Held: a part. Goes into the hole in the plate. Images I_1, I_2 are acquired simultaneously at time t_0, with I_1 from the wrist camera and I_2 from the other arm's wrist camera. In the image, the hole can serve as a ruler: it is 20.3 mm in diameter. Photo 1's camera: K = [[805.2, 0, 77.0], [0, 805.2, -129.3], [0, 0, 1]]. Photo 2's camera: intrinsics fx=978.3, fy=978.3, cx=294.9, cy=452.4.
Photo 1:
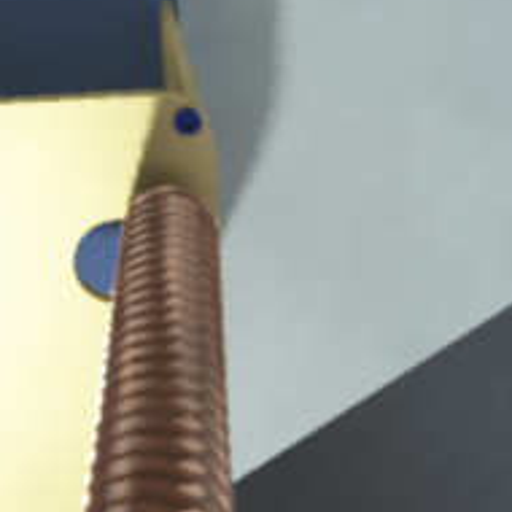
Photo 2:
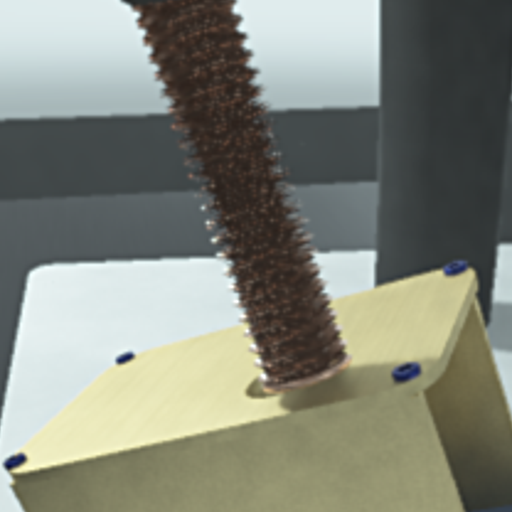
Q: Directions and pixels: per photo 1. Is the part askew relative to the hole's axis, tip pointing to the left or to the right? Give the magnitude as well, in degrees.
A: Right, 7.4°

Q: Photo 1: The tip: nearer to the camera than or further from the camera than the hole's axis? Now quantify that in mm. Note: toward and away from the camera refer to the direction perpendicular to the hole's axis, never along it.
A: Nearer, 9.0 mm
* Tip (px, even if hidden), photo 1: [170, 226]
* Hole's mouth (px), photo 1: [120, 262]
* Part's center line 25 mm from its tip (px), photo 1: [166, 313]
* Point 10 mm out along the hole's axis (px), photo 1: [122, 294]
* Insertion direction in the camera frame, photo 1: [0.01, -0.17, 0.99]
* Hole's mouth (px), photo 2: [287, 376]
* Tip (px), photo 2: [308, 376]
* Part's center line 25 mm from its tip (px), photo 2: [268, 258]
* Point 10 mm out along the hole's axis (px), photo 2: [271, 335]
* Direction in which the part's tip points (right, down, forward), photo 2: [0.31, 0.91, 0.27]
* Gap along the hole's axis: 2.9 mm
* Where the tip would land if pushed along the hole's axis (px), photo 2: [313, 388]
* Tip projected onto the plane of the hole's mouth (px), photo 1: [169, 218]

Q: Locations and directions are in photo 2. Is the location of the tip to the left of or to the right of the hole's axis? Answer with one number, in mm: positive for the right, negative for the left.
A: 4.0

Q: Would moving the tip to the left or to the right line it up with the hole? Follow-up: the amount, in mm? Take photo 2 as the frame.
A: Left, 4.0 mm
